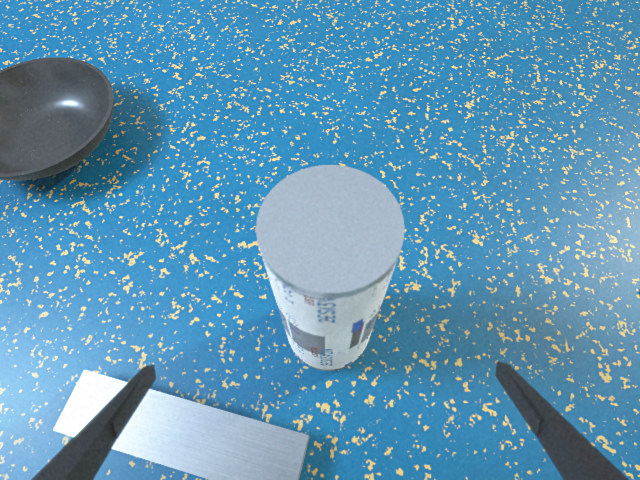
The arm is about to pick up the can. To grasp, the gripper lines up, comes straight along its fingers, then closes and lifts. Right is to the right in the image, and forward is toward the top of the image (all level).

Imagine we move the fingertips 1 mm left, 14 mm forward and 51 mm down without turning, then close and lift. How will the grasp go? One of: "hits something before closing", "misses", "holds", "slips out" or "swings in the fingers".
misses
